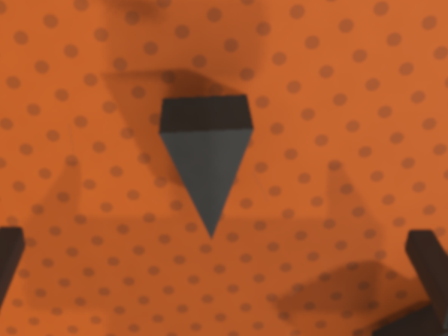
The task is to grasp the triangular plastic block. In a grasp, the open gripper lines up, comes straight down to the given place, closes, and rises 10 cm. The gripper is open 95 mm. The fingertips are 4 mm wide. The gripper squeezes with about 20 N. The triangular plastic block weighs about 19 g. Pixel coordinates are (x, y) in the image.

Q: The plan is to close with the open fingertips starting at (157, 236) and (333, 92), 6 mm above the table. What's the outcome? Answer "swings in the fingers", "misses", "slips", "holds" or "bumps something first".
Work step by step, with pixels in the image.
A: Way in: clear.
The fingers overlap it by 21 mm from their tips.
Width at the pads: 11 mm
Once gripped, the pads press on it about 20° from head-on.
Weight: about 19 g
Center of mass: (207, 149), 24 mm horizontally from the middle of where it's gripped
The pads can hold that.
Answer: holds
